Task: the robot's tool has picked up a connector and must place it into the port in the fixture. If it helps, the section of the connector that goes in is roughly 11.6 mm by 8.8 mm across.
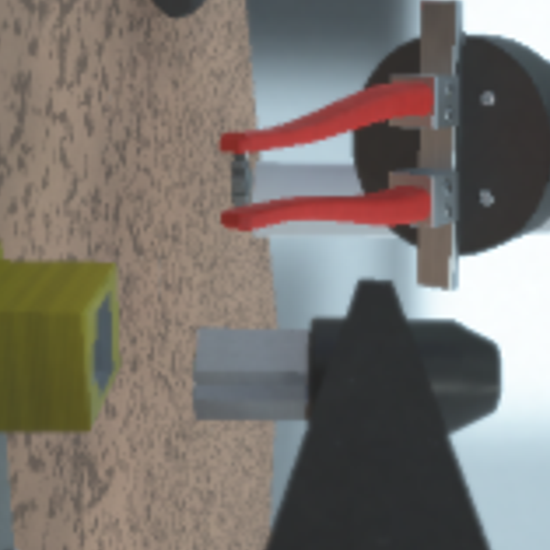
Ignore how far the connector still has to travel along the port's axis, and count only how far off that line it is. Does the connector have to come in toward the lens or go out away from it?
in
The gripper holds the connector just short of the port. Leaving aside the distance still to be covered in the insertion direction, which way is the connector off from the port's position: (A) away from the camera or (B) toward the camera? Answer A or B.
A
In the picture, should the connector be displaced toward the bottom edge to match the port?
No
